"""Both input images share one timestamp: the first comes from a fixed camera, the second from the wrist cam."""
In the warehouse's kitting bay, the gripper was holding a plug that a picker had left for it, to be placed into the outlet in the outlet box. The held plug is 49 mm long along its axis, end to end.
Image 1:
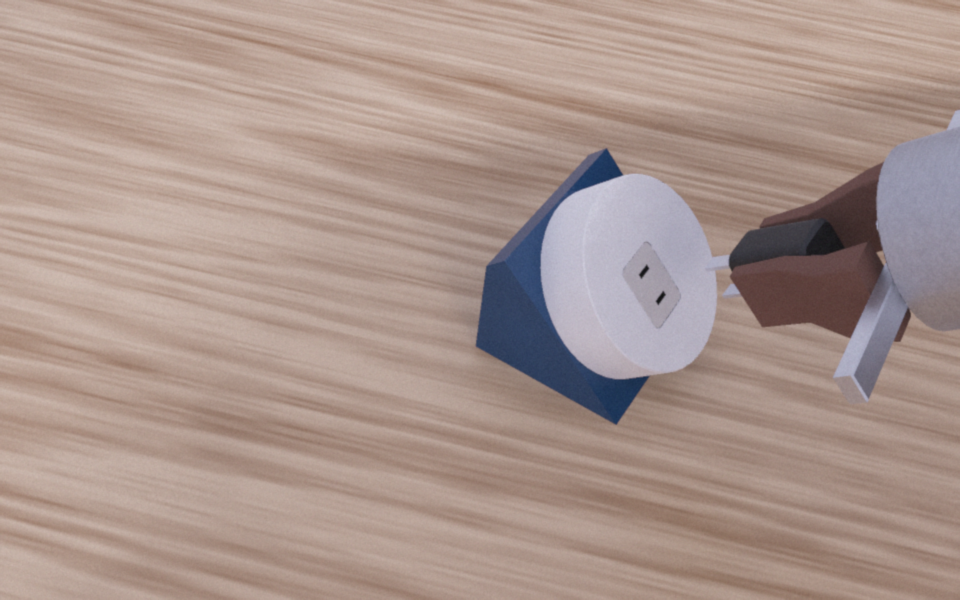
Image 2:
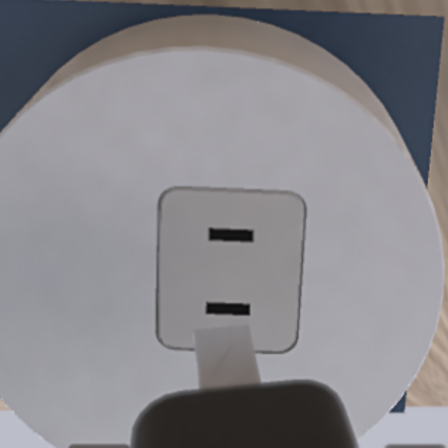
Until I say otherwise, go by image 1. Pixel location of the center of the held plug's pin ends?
[717, 278]
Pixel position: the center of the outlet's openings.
[652, 284]
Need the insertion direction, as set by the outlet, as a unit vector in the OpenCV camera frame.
[-0.64, 0.16, 0.75]
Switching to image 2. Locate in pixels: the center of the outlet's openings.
[229, 272]
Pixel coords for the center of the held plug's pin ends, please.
[221, 378]
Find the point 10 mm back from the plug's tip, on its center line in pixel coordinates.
[231, 442]
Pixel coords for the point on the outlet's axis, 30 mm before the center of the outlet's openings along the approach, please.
[220, 411]
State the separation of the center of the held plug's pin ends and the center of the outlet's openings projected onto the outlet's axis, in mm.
28.5
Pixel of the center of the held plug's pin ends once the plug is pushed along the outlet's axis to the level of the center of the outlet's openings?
[230, 253]
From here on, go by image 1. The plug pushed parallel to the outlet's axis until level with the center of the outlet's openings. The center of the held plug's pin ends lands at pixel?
[656, 291]
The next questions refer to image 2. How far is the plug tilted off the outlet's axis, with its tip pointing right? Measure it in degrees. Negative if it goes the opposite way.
-8.2
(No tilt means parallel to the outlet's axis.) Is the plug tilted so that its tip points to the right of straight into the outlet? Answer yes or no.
no
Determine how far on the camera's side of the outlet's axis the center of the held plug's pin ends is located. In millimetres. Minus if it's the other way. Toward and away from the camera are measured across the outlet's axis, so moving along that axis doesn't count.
3.2
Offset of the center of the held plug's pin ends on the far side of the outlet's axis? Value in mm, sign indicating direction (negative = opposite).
-3.2
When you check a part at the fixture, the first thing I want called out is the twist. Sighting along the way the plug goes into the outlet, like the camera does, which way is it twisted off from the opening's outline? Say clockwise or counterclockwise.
counterclockwise
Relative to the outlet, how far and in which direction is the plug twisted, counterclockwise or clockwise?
It's twisted 2.5° counterclockwise.
